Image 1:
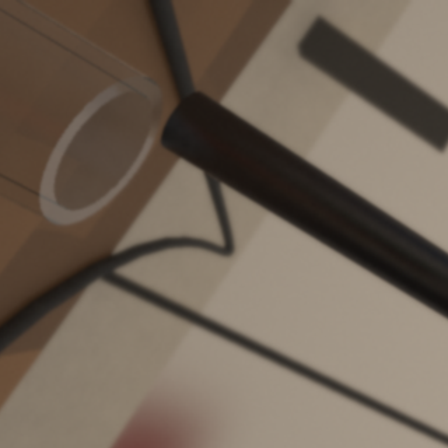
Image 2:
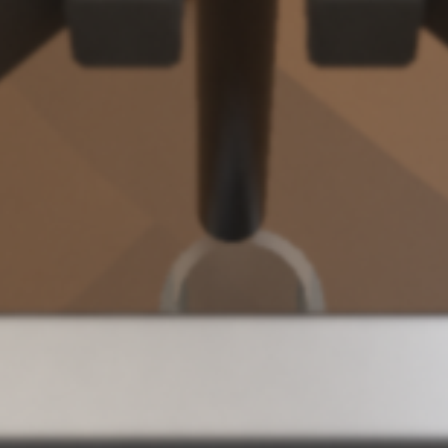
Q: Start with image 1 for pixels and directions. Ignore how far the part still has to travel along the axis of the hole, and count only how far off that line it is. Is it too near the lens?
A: No
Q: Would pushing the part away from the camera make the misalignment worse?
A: Yes
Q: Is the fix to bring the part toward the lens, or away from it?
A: Toward the lens, 8 mm.
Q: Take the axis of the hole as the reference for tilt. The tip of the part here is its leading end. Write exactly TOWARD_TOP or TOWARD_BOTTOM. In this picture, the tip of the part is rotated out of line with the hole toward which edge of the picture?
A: TOWARD_TOP
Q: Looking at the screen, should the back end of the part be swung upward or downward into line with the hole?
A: upward
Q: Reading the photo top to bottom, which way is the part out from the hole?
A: Toward the top
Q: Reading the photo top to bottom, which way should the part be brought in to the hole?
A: Toward the bottom
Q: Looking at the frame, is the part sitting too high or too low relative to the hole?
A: Too high
